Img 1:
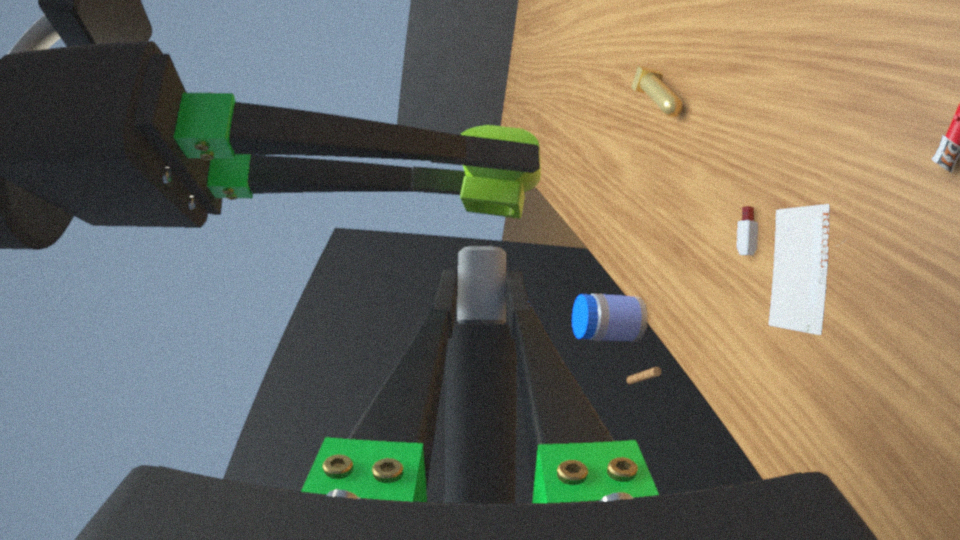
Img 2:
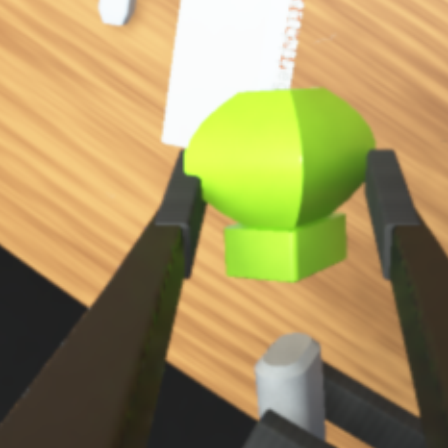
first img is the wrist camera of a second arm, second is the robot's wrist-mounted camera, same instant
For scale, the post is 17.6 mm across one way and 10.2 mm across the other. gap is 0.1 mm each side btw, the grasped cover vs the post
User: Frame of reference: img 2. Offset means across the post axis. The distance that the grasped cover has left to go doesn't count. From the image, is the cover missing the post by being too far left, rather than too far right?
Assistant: No
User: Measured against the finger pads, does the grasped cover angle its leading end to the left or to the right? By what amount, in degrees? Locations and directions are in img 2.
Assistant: right, 2.0°
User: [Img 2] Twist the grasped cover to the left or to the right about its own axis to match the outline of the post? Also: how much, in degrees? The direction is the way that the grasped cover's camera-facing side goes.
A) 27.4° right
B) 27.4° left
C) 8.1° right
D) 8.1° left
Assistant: C
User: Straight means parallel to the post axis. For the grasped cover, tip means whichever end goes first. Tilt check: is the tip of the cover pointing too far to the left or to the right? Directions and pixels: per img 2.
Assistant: left
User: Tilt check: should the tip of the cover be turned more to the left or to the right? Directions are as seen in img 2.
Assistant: right
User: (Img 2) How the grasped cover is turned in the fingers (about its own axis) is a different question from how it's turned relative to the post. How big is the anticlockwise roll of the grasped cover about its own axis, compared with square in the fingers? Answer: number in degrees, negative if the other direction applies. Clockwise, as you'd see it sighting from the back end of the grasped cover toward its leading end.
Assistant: -28.3
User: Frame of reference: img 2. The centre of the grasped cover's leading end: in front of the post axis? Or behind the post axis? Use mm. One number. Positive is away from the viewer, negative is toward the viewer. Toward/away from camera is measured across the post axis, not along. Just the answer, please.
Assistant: 2.9
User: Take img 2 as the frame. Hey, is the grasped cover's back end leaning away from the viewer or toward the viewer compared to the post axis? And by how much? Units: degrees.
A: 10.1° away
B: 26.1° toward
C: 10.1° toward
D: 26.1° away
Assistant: A
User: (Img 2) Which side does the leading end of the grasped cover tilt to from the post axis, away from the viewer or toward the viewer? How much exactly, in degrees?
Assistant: toward, 10.1°
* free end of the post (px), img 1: (482, 248)
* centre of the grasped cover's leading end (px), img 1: (491, 208)
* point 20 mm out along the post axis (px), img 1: (482, 198)
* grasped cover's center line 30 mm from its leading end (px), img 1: (504, 140)
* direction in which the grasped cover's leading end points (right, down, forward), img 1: [-0.19, 0.96, -0.23]
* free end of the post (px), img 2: (287, 349)
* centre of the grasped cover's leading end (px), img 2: (288, 267)
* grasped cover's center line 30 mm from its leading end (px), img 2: (283, 107)
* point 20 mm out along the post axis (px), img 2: (280, 252)
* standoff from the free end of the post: 15.7 mm
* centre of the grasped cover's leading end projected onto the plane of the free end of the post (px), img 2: (293, 341)
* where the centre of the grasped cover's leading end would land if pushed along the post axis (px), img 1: (490, 248)
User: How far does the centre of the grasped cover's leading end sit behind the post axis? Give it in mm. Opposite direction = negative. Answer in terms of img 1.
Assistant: -0.1
